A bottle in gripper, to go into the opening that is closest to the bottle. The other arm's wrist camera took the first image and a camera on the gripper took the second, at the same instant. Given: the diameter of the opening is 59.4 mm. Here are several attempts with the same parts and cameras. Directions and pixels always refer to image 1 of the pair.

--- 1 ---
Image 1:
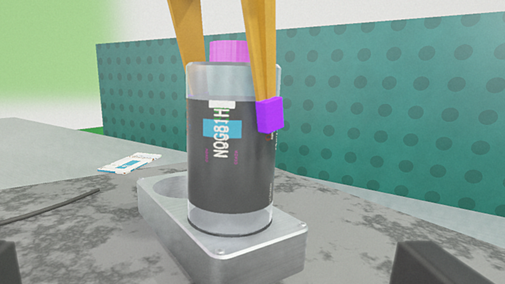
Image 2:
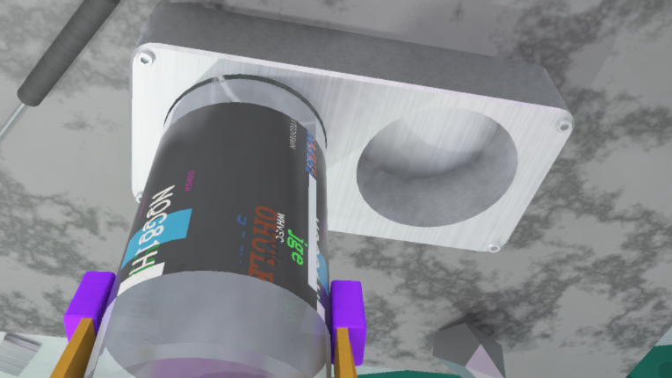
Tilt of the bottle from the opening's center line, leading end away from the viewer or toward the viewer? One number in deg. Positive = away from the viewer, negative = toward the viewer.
0
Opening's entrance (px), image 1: (229, 216)
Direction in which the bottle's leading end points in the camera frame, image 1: [-0.02, 0.96, 0.26]
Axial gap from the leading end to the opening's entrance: 0.2 mm

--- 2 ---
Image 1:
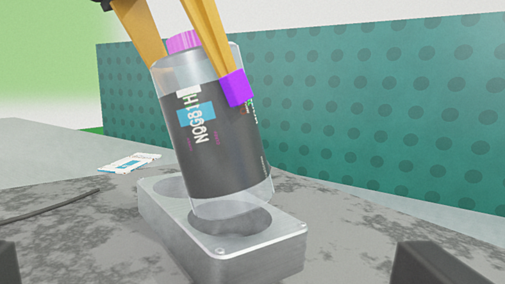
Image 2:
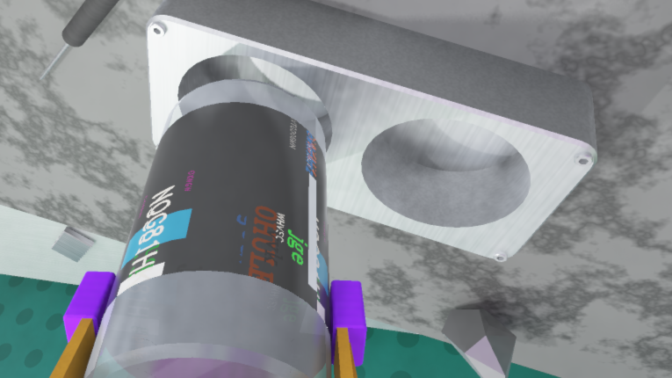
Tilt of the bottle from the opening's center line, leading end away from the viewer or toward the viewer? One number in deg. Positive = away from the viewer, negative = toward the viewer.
-4
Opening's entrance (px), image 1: (229, 216)
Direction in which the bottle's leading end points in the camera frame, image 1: [0.26, 0.95, 0.18]
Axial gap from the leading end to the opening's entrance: 9.5 mm
